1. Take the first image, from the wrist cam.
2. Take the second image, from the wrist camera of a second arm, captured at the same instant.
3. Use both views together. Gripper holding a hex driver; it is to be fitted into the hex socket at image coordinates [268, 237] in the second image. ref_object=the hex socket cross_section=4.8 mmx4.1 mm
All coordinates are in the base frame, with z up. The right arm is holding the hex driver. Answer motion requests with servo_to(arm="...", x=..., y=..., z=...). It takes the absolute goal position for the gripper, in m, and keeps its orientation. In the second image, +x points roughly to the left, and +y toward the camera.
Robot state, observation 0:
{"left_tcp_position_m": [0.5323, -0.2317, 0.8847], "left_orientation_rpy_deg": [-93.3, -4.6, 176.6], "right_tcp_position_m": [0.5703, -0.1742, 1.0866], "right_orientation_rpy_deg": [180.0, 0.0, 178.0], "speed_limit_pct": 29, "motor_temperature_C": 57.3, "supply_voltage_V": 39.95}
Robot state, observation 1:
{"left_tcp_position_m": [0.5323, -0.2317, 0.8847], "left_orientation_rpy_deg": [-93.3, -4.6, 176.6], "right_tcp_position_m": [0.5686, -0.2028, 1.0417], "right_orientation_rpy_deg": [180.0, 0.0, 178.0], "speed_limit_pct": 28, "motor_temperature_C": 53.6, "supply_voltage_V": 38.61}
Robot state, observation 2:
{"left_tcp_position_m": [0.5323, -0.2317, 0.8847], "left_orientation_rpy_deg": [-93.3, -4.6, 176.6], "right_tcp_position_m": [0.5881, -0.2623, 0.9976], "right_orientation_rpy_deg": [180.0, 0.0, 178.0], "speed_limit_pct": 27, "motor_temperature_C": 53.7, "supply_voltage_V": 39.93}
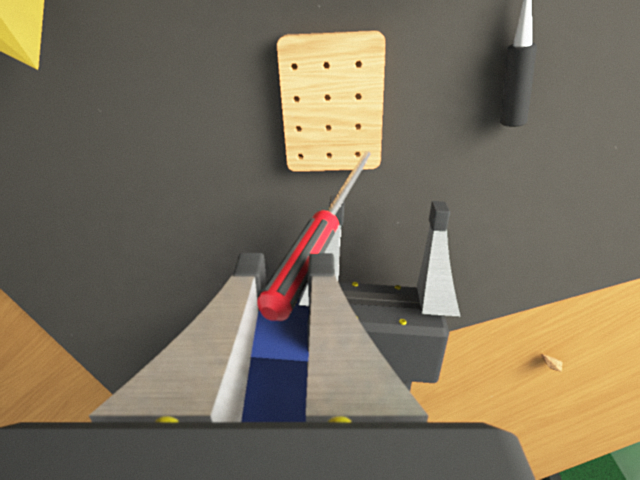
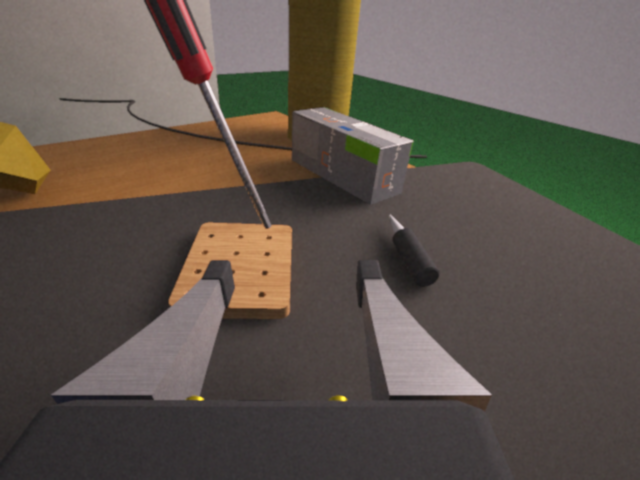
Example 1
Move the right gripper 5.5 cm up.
servo_to(arm="right", x=0.5881, y=-0.2623, z=1.0526)
